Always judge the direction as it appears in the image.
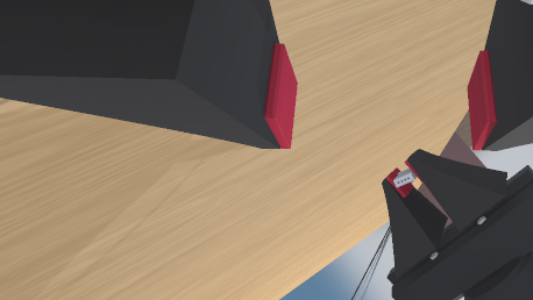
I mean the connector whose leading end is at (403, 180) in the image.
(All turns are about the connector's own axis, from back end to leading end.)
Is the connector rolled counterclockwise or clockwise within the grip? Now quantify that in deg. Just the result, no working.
clockwise, 16.2 degrees
